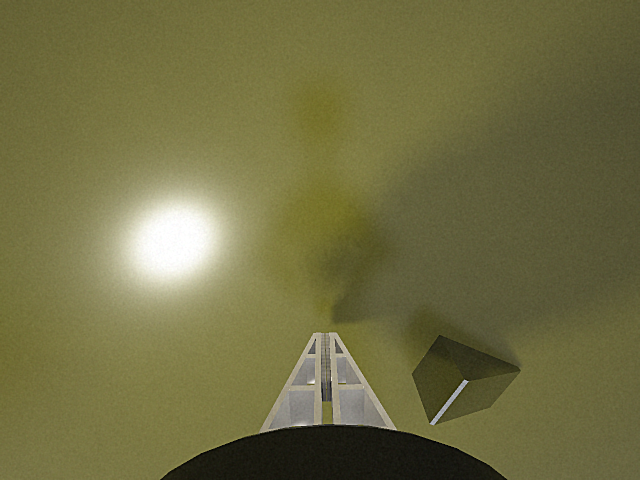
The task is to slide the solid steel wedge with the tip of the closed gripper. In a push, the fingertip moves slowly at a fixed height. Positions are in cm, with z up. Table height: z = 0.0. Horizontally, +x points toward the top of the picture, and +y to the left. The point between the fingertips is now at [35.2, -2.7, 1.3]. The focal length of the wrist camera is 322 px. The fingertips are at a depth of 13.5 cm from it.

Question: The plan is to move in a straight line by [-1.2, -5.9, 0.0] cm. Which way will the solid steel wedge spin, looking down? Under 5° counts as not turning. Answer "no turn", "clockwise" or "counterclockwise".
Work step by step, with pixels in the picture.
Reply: The push goes from [325, 341] to [461, 364].
In the picture, it goes mostly right.
The center of mass is at [462, 381]. Projected to the push's height, it's at [465, 387].
The push's line passes above the center of mass.
Pushing right, above the center of mass, turns it clockwise.
Answer: clockwise

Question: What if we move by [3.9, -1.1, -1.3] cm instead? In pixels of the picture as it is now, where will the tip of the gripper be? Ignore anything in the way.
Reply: [351, 244]
